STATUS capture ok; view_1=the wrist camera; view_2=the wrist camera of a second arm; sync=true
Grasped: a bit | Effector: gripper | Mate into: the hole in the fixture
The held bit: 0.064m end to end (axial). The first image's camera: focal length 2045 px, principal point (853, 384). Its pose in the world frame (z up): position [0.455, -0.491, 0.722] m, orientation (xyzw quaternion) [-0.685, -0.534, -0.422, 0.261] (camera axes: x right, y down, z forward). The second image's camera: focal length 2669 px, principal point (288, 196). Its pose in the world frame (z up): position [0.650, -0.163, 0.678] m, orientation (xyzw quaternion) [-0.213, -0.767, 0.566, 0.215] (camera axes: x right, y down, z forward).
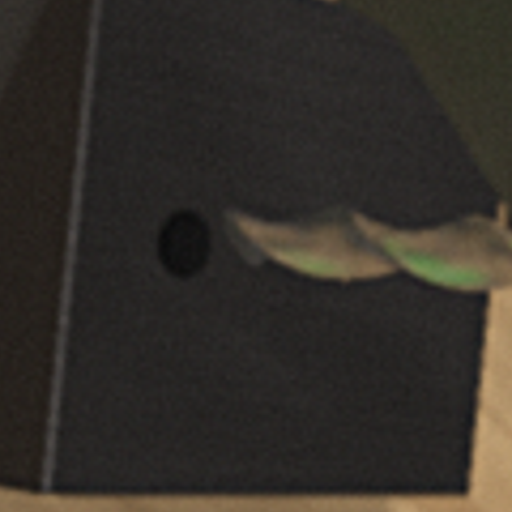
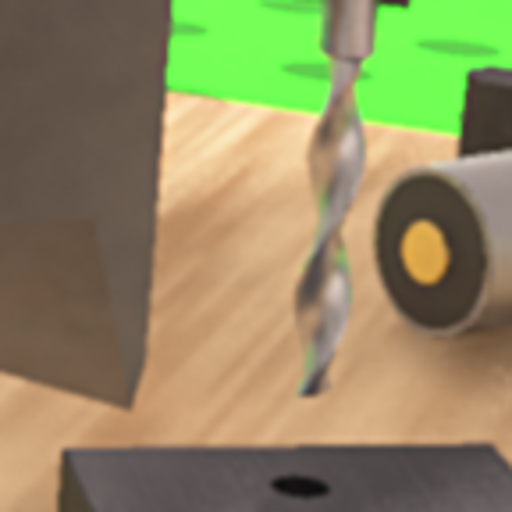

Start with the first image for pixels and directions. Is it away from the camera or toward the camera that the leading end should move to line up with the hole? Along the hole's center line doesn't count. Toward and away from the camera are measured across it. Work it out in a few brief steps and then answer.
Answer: The first image: leading end at (241, 234), hole at (184, 243)
The second image: leading end at (313, 390), hole at (300, 486)
Let g be the gap along the axis, d the offset away from the first image's camera, and s the offset downward in the first image
s ≈ -1.2 mm
In the first image it looks 4.7 mm out along the axis: 0.66 g + 0.75 d = 4.7
In the second image it looks 10.0 mm out along the axis: 0.93 g - 0.35 d - 0.13 s = 10.0
Solving: g = 9.7 mm, d = -2.3 mm
=> Away
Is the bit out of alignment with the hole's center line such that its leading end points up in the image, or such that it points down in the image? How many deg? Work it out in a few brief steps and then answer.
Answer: Leading end at (241, 234)
20 mm back along its center line: (413, 248)
If it were straight, that would be at (413, 248)
The difference has a component of 0.0 px down in the image
At about 12.19 px/mm, that's 0.0 / 12.19 = 0.0 mm
Its back end leans asin(0.0 / 20) = 0° that way
=> 0 degrees
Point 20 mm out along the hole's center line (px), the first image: (346, 257)
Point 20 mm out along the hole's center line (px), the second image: (318, 302)
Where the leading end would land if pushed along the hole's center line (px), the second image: (304, 478)
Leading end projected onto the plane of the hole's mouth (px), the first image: (165, 228)
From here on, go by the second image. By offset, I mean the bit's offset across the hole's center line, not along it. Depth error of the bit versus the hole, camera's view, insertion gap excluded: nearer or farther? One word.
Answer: farther
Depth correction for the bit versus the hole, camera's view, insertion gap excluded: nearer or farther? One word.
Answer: nearer
